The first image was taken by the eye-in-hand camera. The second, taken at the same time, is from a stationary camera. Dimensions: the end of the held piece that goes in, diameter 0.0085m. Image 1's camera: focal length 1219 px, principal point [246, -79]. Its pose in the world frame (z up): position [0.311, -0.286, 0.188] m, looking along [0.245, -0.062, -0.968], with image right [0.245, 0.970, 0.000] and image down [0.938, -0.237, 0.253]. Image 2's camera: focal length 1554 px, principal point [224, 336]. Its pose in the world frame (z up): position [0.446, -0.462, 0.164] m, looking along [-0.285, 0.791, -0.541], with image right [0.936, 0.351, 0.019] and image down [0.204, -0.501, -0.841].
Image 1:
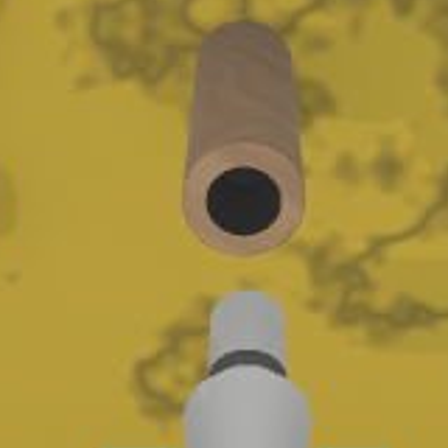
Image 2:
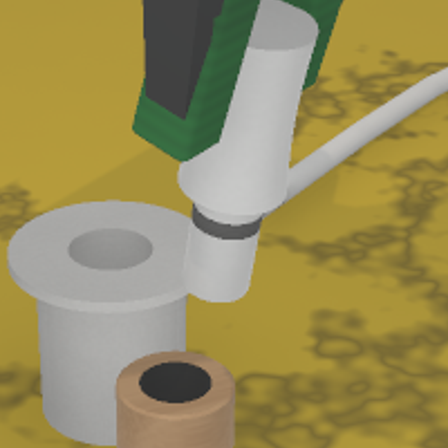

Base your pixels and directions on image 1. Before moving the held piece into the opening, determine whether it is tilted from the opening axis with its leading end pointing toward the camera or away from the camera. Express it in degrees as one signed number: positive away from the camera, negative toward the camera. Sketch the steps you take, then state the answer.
If it were straight, the held piece would be seen about 33° from end-on
It's seen about 41° from end-on
Its tail end leans 41 - 33 = 8° away from the camera, so its leading end points toward the camera
So: -8
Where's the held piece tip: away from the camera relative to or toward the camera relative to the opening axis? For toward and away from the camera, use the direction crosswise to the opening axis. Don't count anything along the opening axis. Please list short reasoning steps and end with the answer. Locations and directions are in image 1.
Image 1: leading end at [247, 317], opening at [243, 201]
Image 2: leading end at [215, 283], opening at [175, 382]
Let g be the gap along the axis, d the offset away from image 1's camera, and s the offset to the right in image 1
s ≈ 0.5 mm
In image 1 it looks 13.0 mm out along the axis: 0.46 g + 0.89 d = 13.0
In image 2 it looks 12.4 mm out along the axis: 0.82 g - 0.33 d + 0.46 s = 12.4
Solving: g = 17.2 mm, d = 5.7 mm
So: Away
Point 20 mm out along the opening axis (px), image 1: [243, 287]
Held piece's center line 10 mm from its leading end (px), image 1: [247, 382]
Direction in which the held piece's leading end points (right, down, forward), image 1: [0.00, -0.40, 0.92]
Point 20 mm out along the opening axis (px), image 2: [175, 250]
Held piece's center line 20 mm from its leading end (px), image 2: [238, 146]
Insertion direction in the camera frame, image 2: [-0.02, 0.84, 0.54]
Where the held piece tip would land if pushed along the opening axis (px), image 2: [213, 395]
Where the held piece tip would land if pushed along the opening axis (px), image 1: [247, 242]
